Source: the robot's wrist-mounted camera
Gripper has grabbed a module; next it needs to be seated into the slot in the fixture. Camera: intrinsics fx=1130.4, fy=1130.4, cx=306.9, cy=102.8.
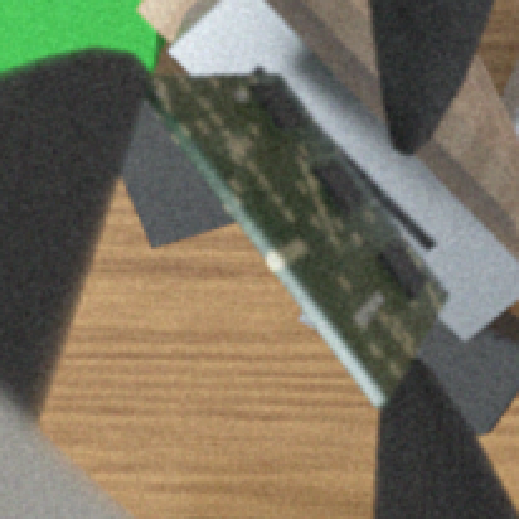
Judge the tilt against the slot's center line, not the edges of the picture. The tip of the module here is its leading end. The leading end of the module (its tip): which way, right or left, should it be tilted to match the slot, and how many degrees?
Left, 12°

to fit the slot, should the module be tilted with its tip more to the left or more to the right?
left

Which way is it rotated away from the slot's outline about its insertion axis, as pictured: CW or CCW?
CW

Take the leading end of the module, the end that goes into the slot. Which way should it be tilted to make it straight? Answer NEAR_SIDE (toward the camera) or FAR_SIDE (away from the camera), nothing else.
NEAR_SIDE

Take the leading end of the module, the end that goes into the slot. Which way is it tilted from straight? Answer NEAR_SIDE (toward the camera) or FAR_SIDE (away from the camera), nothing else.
FAR_SIDE

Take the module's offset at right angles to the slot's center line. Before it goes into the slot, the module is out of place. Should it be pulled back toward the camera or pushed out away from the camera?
Pushed out

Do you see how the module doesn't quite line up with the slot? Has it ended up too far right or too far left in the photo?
It's ended up too far right.

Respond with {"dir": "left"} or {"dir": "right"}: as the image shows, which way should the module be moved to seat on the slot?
{"dir": "left"}

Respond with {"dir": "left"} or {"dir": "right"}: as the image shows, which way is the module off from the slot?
{"dir": "right"}
